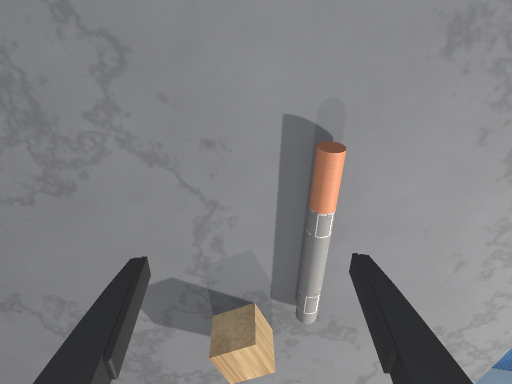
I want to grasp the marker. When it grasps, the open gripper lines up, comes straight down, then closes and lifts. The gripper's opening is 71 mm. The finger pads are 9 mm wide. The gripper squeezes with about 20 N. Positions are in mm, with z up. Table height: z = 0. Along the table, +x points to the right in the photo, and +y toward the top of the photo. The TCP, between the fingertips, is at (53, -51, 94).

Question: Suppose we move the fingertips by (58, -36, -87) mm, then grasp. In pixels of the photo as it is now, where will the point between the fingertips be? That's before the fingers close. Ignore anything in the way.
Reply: (343, 207)

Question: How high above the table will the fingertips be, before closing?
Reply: 7 mm

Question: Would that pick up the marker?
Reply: Yes.
